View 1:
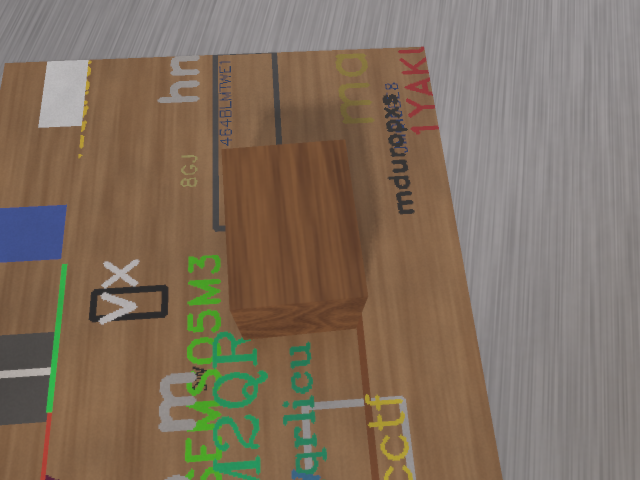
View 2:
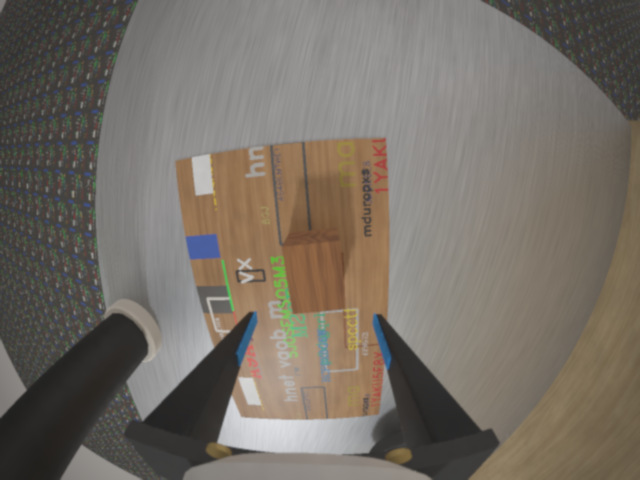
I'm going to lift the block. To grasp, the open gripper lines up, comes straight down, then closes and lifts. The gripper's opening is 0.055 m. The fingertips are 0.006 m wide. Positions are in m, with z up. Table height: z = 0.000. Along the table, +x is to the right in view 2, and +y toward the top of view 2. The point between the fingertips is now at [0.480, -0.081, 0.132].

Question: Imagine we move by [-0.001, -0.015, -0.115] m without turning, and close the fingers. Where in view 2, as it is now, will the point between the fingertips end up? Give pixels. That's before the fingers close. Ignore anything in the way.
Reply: [316, 263]

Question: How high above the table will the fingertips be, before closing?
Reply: 0.017 m

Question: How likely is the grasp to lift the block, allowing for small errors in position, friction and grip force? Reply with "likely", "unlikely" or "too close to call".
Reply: likely
